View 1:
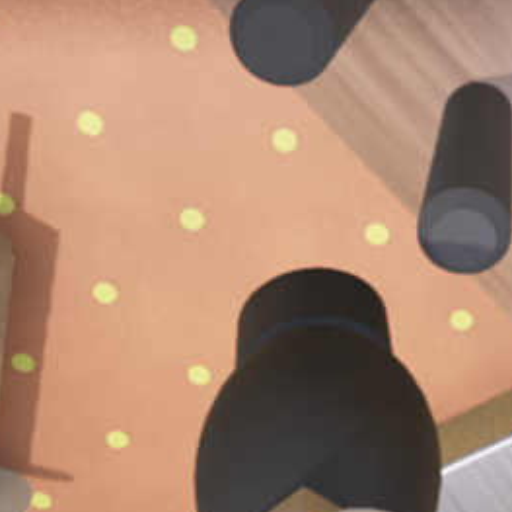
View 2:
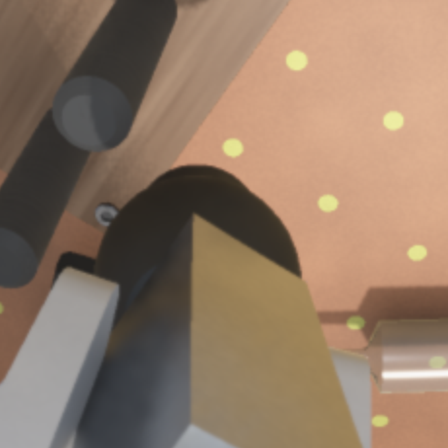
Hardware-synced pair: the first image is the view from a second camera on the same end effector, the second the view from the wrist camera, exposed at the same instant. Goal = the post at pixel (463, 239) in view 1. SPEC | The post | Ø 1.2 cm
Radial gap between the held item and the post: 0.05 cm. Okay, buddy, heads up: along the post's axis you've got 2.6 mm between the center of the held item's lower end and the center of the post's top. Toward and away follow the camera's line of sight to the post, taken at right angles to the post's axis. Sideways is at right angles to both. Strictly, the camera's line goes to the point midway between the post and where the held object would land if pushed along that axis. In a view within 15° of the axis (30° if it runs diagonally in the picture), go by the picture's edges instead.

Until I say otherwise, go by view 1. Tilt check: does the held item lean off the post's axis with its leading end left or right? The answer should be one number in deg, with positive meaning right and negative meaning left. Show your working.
Leading end at (313,324)
20 mm back along its center line: (320,446)
If it were straight, that would be at (275,423)
The difference has a component of 48.4 px right
At about 9.6 px/mm, that's 48.4 / 9.6 = 5.0 mm
Its back end leans asin(5.0 / 20) = 14° that way, so its leading end points left
So: -14
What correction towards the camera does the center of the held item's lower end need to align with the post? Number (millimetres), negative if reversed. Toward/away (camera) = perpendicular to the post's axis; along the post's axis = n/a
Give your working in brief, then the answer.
View 1: leading end at (313,324), post at (463,239)
View 2: leading end at (198,224), post at (88,120)
Let g be the gap along the axis, d the offset away from view 1's camera, and s the offset to the right in view 1
s ≈ -15.1 mm
In view 1 it looks 12.6 mm out along the axis: 0.43 g + 0.89 d + 0.14 s = 12.6
In view 2 it looks 6.1 mm out along the axis: 0.49 g - 0.43 d - 0.76 s = 6.1
Solving: g = 2.5 mm, d = 15.3 mm
So: +15.3
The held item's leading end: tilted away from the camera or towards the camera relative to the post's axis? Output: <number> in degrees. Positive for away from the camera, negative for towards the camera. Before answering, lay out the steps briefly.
If it were straight, the held item would be seen about 33° from end-on
It's seen about 40° from end-on
Its back end leans 40 - 33 = 7° away from the camera, so its leading end points towards the camera
So: -7
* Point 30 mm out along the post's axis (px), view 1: (447,378)
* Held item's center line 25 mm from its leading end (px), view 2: (198,287)
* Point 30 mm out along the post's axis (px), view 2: (31,234)
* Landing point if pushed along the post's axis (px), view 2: (200,215)
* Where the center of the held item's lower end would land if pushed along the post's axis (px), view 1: (317,314)
